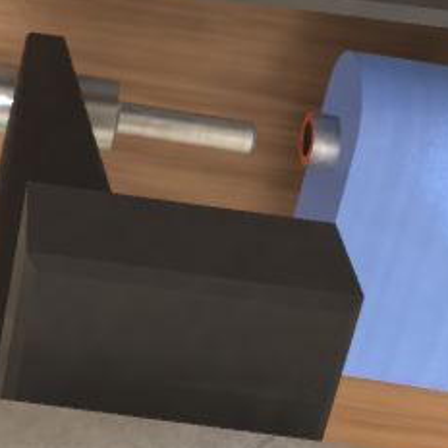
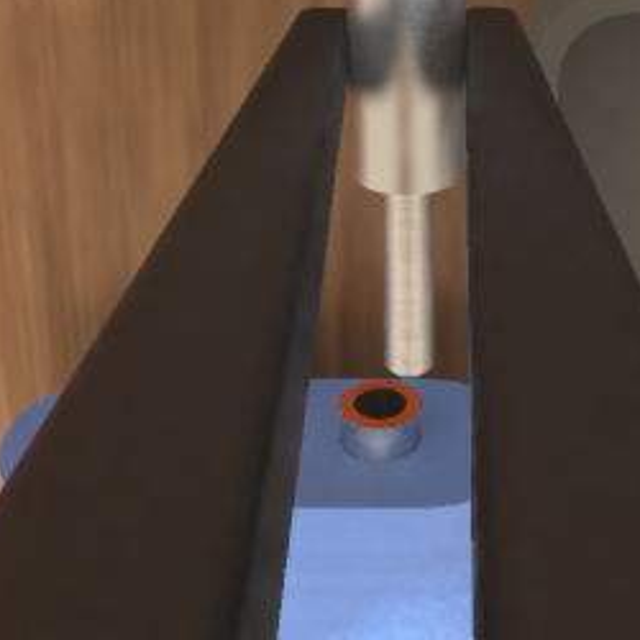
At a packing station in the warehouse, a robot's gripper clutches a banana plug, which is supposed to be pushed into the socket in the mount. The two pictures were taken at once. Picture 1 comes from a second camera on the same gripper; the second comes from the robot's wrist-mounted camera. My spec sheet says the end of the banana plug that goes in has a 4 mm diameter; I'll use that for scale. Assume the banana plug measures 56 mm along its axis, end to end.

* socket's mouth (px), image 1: (307, 138)
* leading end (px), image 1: (254, 138)
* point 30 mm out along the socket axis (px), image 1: (84, 103)
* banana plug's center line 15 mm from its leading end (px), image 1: (136, 119)
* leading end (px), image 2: (409, 367)
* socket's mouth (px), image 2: (380, 403)
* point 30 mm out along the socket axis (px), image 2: (375, 89)
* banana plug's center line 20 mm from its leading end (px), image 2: (407, 145)
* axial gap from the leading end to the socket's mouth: 8.6 mm
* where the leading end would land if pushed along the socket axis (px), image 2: (410, 457)
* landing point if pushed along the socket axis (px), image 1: (321, 149)

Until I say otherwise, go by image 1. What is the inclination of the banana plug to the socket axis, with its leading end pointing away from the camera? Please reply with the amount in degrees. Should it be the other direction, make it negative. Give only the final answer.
0

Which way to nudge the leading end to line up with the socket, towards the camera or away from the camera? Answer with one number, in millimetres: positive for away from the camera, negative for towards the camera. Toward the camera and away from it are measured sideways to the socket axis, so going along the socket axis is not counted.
8.1

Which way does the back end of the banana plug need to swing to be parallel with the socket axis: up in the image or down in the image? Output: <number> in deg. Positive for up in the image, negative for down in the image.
0
